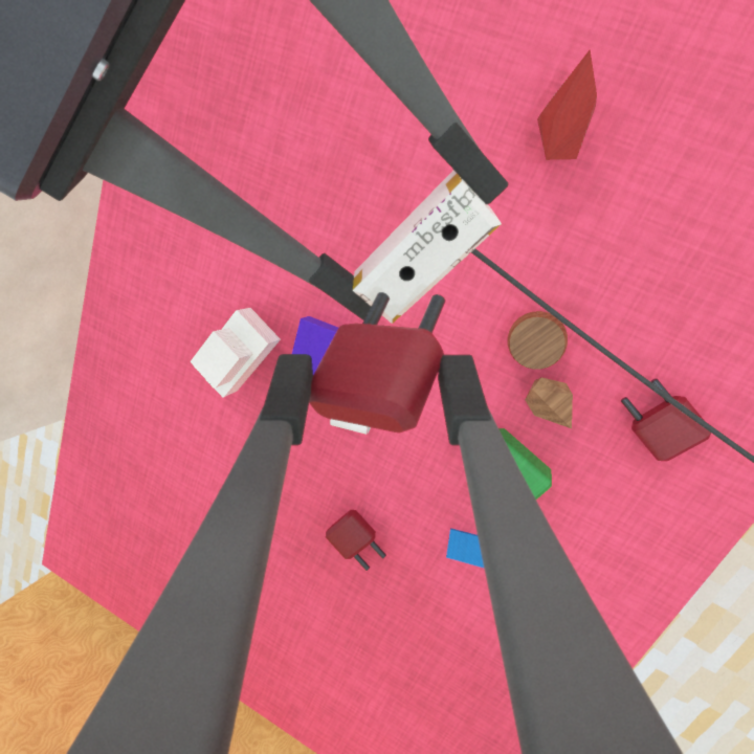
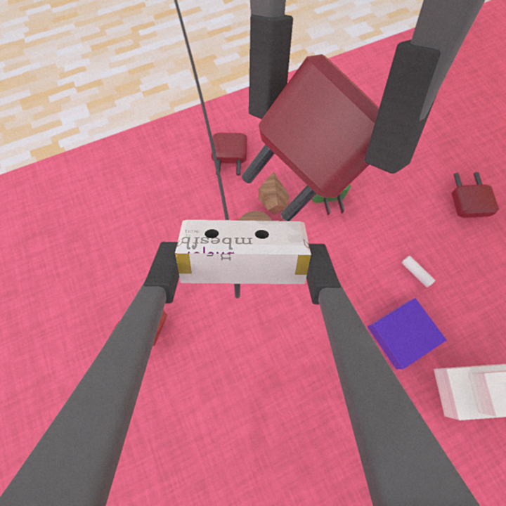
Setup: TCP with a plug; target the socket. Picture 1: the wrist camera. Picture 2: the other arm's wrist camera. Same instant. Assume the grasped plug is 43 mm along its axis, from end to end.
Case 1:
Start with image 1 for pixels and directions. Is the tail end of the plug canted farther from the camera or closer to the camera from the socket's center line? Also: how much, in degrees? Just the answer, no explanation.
farther, 21°

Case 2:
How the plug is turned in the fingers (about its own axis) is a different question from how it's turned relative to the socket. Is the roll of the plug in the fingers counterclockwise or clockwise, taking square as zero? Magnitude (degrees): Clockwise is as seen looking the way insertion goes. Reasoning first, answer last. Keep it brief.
Across its tip, its midline runs from (378, 295) to (445, 298)
Square in the fingers, that would run from (375, 285) to (446, 308)
So it's rolled about 23° counterclockwise
So: counterclockwise, 23°

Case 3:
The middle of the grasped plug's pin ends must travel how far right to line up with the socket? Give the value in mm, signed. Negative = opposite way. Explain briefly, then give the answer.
Tip at (410, 296), socket at (427, 253)
Gap along the axis ≈ 15.4 mm
Pushed straight in, it lands at (408, 276)
Its miss has a component of 23.6 px left
Scale that way ≈ 3.06 px/mm
Offset = 23.6 / 3.06 = 7.7 mm
So: 7.7

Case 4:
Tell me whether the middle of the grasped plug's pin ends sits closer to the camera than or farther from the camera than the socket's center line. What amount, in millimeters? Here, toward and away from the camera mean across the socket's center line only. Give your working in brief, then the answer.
Image 1: tip at (410, 296), socket at (427, 253)
Image 2: tip at (265, 198), socket at (236, 233)
Let g be the gap along the axis, d the offset away from image 1's camera, and s the offset to the right in image 1
s ≈ -7.7 mm
In image 1 it looks 11.2 mm out along the axis: 0.37 g + 0.93 d + 0.06 s = 11.2
In image 2 it looks 12.2 mm out along the axis: 0.77 g + 0.52 d + 0.37 s = 12.2
Solving: g = 15.1 mm, d = 6.5 mm
So: farther, 6.5 mm

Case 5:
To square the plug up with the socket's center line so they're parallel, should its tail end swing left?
no

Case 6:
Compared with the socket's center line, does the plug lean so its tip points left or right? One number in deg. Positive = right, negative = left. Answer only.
27

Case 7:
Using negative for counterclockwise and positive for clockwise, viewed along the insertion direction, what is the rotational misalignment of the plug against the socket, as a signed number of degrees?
+29°

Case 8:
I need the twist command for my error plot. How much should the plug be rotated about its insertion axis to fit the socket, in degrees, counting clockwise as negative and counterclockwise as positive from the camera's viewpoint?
29°
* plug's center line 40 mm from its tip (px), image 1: (359, 406)
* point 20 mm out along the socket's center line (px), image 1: (433, 279)
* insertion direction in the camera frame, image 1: [0.00, -0.58, 0.82]
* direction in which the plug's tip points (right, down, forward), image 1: [0.38, -0.81, 0.44]
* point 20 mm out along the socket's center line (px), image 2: (236, 188)
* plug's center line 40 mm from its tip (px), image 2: (350, 100)
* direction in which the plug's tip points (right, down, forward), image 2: [-0.58, 0.60, 0.55]
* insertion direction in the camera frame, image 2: [-0.03, 0.73, 0.68]
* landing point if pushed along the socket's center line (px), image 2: (263, 232)
